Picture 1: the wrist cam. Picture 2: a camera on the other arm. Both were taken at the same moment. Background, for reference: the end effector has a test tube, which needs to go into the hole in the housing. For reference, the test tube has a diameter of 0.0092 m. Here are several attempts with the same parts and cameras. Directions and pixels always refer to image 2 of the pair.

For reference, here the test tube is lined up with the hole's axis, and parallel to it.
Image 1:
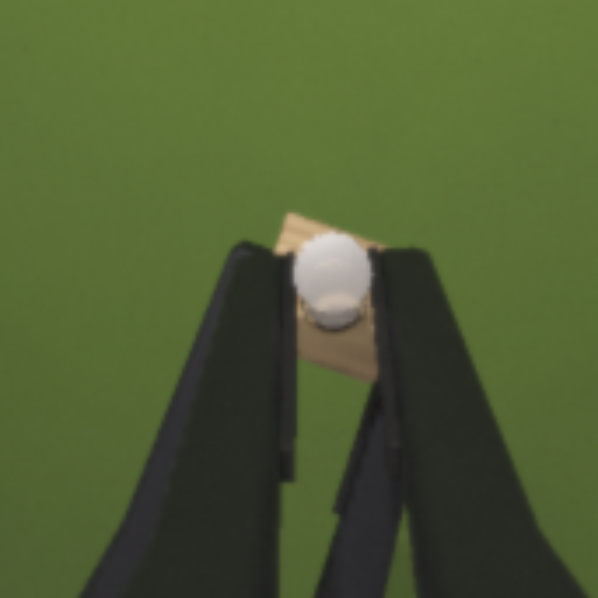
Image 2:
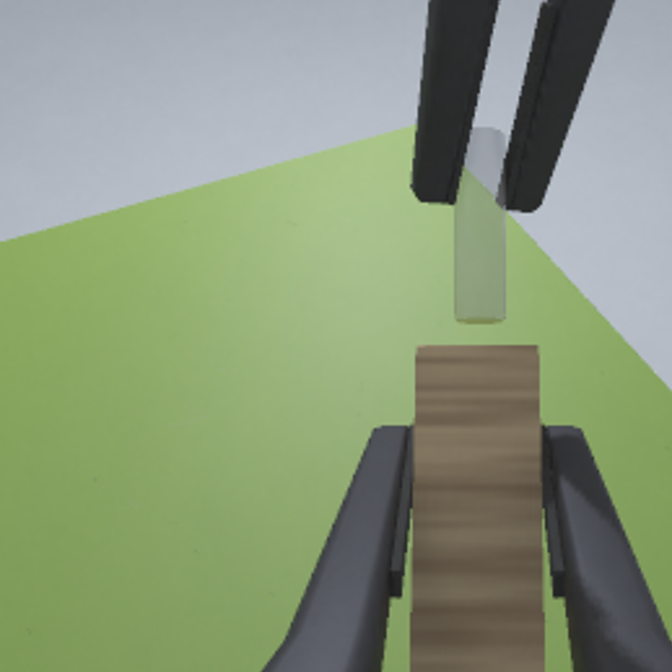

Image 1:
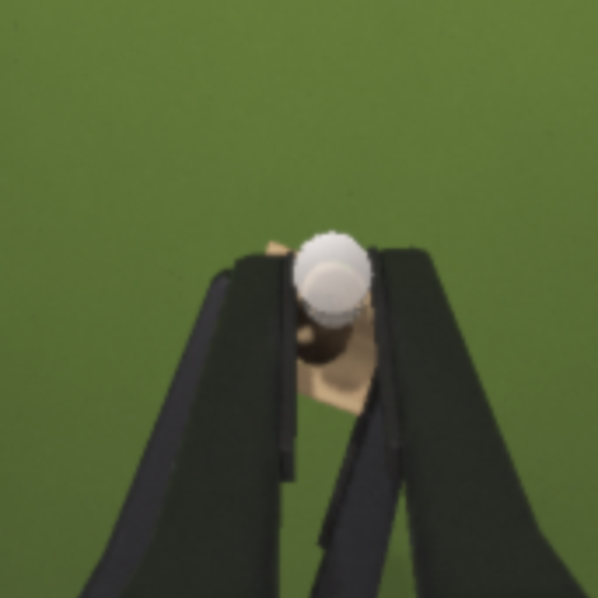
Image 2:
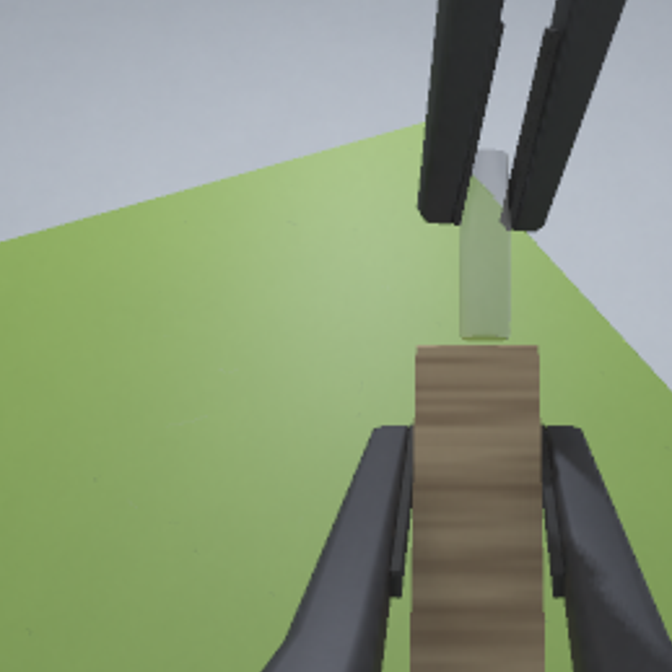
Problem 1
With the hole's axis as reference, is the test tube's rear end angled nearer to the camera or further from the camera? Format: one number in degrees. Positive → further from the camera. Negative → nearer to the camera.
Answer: 0

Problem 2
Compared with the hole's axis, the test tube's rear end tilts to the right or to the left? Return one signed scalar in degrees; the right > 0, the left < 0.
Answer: 0

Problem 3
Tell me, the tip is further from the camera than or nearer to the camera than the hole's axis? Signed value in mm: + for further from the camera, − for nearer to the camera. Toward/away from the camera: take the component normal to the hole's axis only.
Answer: 5

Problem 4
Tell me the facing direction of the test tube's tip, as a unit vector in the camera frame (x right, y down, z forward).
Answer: [0.00, 0.95, -0.31]

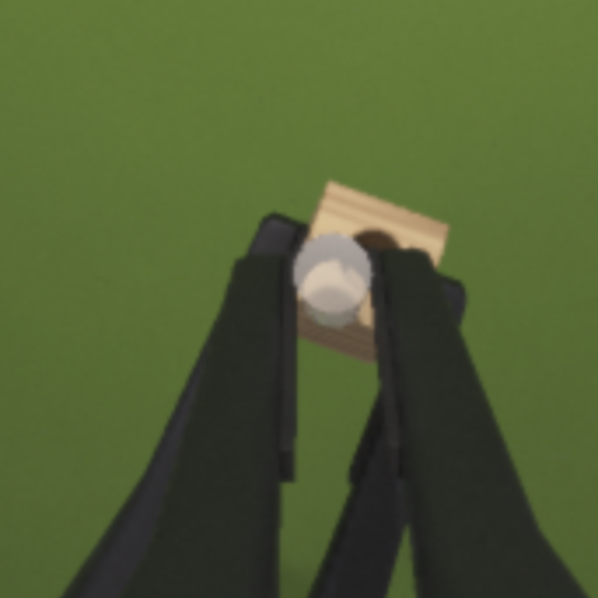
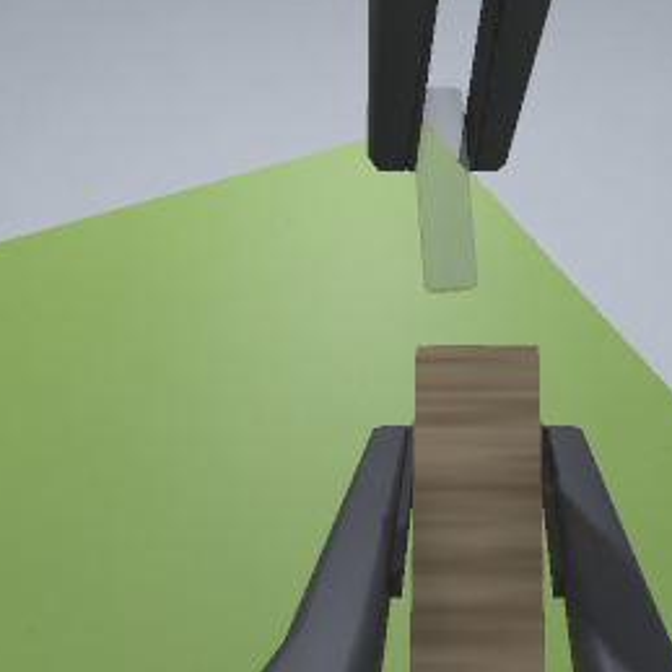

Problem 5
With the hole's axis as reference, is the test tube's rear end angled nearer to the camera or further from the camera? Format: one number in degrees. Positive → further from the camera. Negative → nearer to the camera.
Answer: -4

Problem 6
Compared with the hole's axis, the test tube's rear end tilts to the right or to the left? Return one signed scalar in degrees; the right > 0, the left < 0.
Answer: -5

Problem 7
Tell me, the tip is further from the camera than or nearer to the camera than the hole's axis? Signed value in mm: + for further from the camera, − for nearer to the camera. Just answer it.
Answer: -8

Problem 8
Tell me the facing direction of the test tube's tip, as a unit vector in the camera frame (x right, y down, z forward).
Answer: [0.09, 0.97, -0.24]

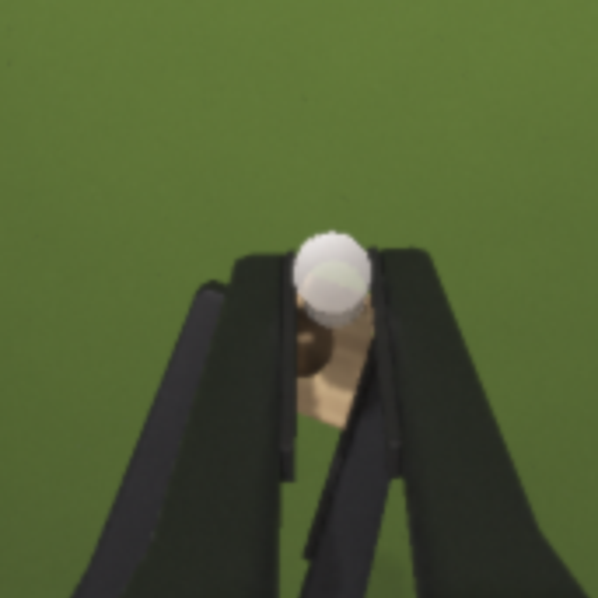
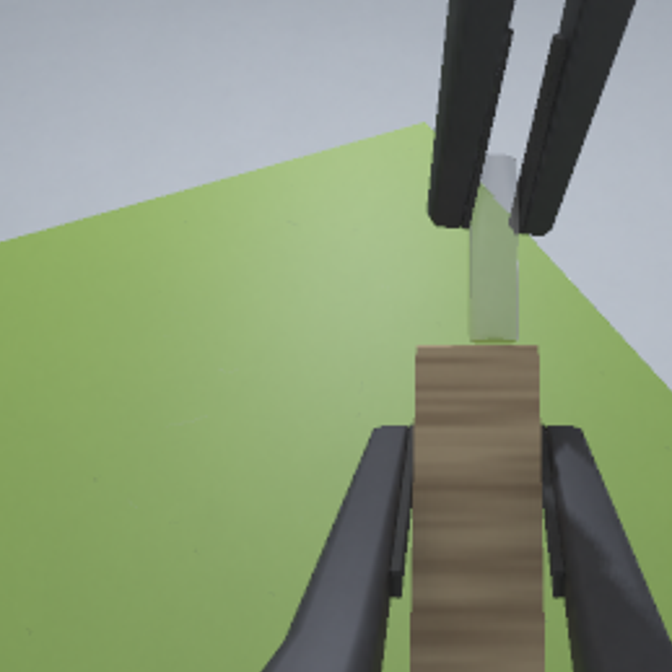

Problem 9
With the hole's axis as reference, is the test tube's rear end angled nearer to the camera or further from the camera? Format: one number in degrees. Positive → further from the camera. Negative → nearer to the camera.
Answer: 0

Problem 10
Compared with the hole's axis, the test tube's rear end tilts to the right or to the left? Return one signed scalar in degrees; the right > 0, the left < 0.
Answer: 0

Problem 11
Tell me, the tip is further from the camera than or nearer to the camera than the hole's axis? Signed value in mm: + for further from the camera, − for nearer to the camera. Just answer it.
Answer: 8

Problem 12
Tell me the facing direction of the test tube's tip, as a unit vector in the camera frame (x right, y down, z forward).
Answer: [0.00, 0.95, -0.31]

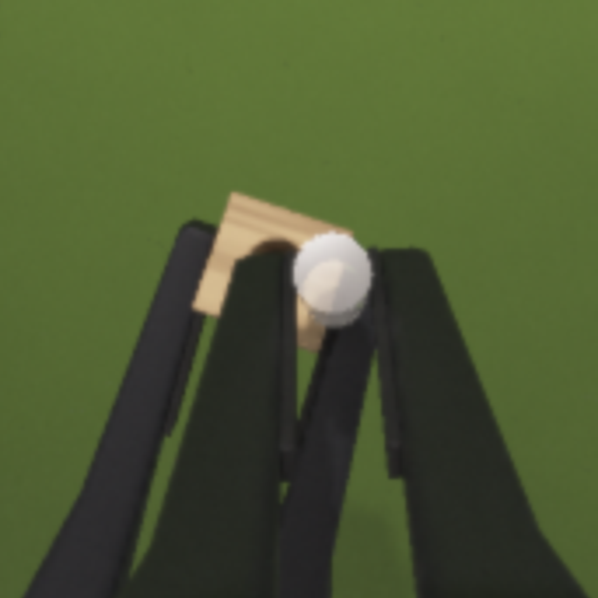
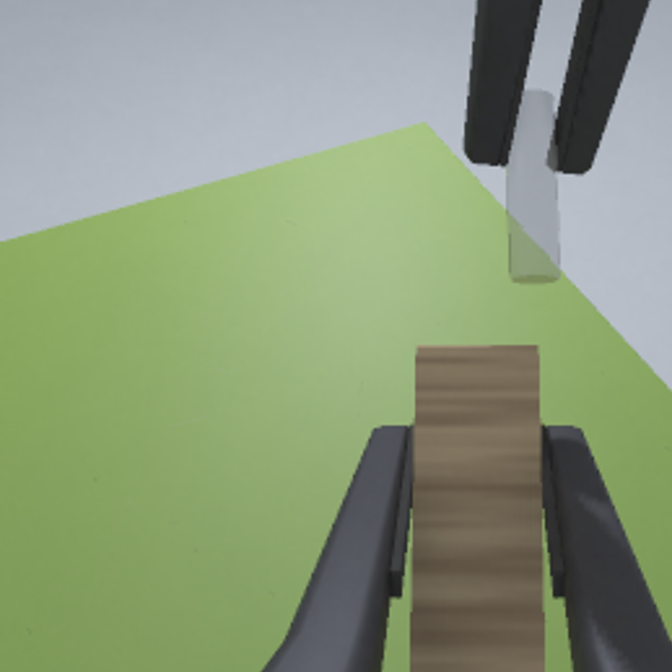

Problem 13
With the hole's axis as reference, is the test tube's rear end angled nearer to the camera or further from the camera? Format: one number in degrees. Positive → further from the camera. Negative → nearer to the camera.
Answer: 1

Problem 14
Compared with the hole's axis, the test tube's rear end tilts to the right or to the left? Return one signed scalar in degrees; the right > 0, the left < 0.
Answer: -1

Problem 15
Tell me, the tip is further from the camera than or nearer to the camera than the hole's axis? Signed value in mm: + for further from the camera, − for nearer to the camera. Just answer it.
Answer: -1

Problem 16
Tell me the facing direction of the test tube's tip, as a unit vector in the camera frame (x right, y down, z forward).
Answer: [0.01, 0.95, -0.32]

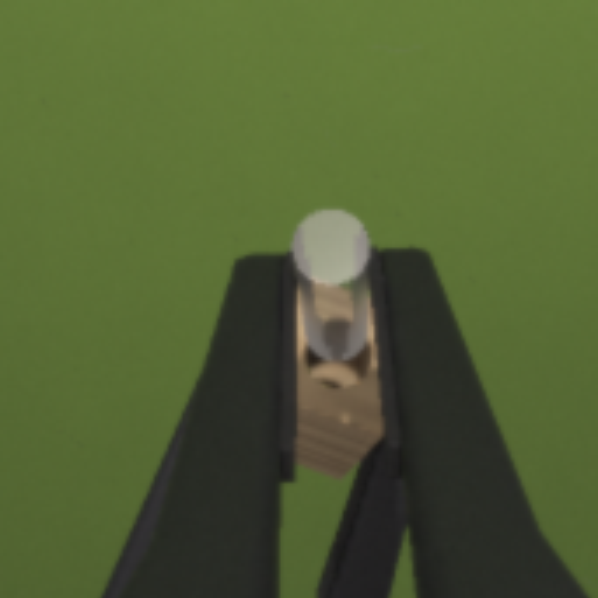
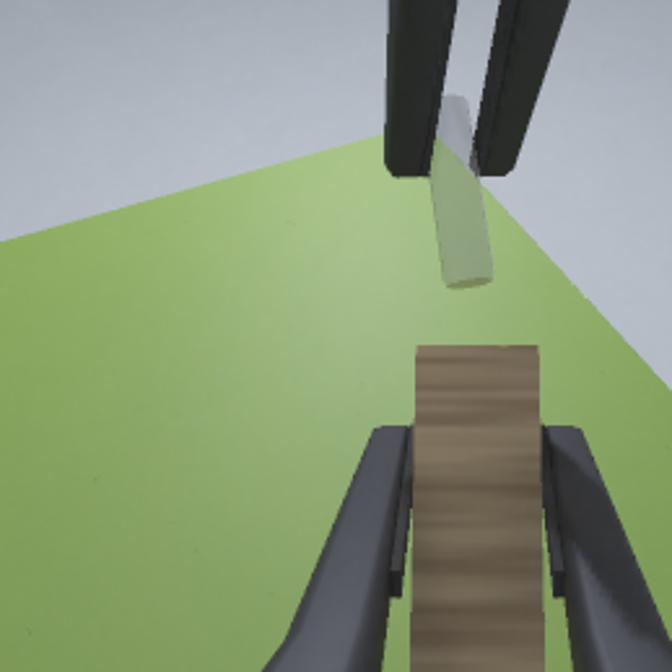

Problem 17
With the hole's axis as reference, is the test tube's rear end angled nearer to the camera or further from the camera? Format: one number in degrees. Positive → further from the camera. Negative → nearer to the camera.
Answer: 1

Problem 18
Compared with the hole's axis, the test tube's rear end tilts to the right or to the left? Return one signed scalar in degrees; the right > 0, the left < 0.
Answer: -8

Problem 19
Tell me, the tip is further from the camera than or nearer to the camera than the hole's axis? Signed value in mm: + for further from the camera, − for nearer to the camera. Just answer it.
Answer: 0

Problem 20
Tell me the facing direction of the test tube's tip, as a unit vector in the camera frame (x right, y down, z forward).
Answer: [0.14, 0.94, -0.32]
